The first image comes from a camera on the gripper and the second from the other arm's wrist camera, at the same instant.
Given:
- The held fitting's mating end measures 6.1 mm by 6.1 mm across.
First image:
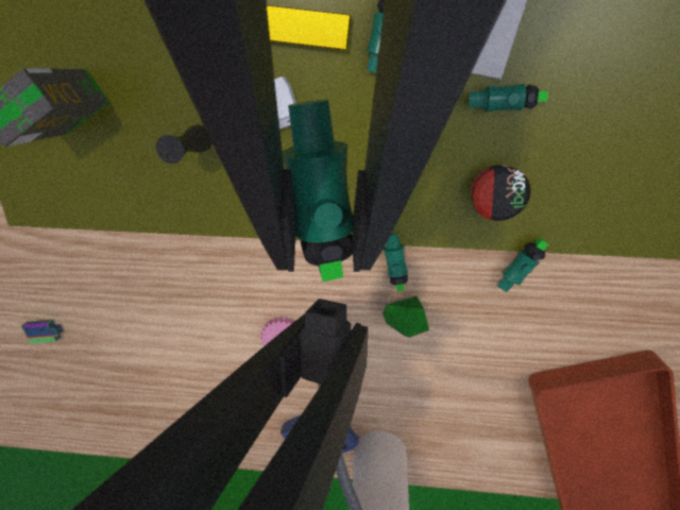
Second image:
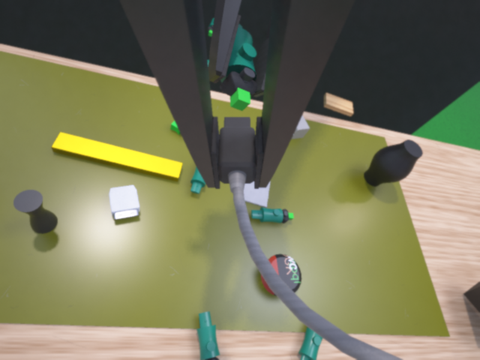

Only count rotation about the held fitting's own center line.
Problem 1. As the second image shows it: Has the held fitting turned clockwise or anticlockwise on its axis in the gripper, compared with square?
clockwise
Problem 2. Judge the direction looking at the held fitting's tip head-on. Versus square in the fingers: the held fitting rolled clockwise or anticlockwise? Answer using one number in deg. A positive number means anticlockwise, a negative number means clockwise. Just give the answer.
-10
